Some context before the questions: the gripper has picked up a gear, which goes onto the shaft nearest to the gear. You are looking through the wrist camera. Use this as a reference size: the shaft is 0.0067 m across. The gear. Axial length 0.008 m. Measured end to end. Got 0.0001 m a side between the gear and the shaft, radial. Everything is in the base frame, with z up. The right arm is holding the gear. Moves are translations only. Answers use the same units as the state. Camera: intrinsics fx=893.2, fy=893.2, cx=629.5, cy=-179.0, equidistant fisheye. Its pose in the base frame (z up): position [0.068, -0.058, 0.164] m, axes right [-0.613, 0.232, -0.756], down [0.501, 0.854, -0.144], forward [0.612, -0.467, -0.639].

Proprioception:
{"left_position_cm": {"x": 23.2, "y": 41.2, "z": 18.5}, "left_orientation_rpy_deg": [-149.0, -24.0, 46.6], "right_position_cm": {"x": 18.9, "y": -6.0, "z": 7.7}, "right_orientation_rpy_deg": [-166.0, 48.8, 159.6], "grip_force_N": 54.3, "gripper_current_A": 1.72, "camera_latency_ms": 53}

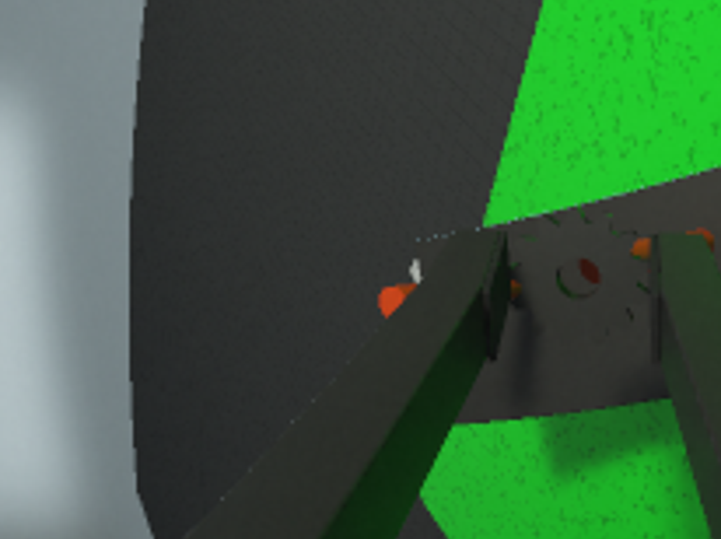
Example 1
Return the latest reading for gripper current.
1.72 A
